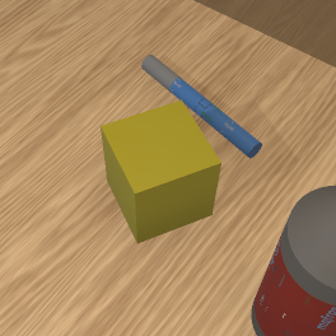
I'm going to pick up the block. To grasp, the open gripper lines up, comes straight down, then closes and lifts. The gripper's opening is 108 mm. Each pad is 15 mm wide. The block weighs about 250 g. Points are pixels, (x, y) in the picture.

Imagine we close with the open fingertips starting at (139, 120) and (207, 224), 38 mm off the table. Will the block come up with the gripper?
Yes
